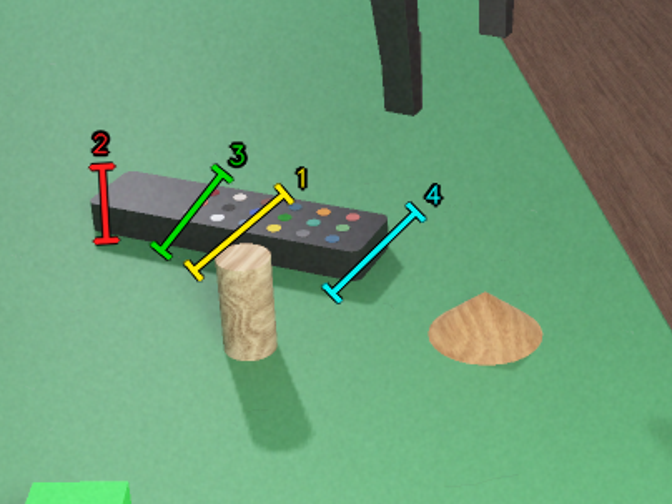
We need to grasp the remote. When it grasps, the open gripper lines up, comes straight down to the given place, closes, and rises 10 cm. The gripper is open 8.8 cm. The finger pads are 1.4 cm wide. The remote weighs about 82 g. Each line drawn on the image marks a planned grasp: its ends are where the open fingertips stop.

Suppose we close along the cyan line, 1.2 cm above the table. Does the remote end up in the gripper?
No
